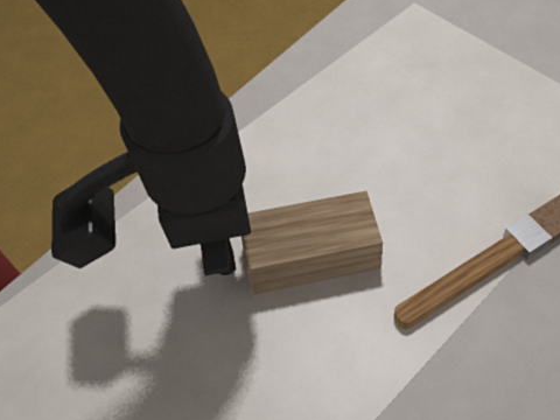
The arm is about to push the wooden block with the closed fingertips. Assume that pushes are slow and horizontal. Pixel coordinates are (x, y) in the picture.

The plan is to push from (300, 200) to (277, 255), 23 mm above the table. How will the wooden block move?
It slides, and turns counterclockwise by about 40° (seen from above).

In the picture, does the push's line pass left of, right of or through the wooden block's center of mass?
Left of it

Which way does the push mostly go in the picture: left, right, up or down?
down
